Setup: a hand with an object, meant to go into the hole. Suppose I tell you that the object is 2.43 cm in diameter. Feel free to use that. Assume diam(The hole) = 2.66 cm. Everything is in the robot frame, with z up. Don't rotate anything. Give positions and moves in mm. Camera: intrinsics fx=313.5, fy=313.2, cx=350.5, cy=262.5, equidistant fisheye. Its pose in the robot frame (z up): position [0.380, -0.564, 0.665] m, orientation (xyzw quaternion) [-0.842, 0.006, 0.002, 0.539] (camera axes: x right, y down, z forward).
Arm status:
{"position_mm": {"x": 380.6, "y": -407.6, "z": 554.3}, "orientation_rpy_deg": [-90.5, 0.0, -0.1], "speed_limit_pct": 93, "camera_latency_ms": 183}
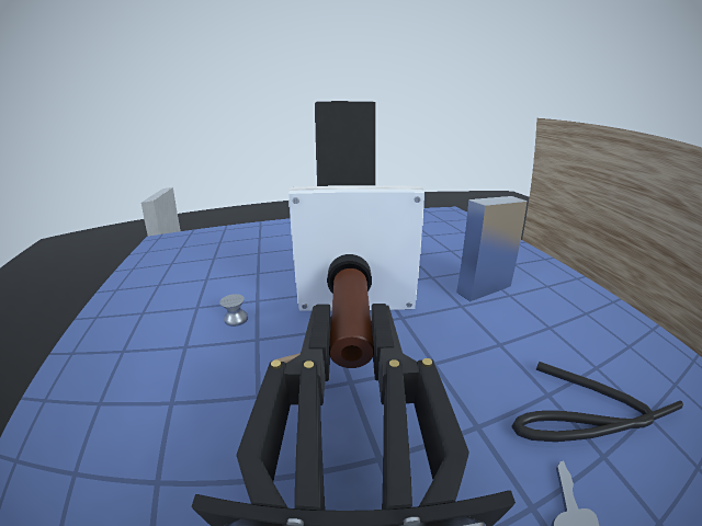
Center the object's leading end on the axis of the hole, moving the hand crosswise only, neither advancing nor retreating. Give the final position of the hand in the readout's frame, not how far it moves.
{"x": 380.0, "y": -407.6, "z": 554.5}
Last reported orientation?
[-90.5, 0.0, -0.1]
